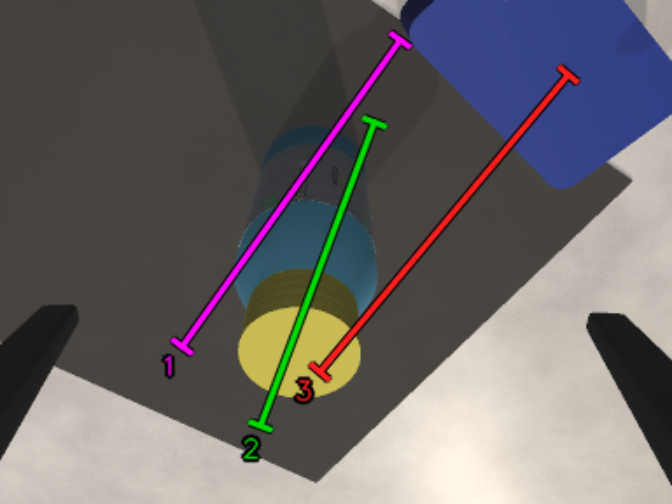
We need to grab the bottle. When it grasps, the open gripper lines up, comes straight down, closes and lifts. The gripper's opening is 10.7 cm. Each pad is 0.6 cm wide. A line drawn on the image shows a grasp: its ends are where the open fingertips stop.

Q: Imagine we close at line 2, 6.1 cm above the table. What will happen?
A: It's held firmly, and lifts cleanly.
